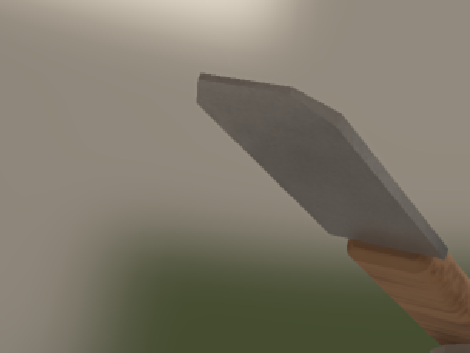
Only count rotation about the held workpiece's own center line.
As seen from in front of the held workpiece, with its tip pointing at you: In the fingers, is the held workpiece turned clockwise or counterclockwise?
clockwise
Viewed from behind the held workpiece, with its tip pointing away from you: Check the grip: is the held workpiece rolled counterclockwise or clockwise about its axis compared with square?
counterclockwise
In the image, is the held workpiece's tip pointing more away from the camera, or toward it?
toward
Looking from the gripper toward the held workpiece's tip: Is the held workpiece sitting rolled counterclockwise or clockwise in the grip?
counterclockwise
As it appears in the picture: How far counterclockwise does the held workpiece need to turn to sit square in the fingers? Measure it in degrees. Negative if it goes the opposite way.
18.6
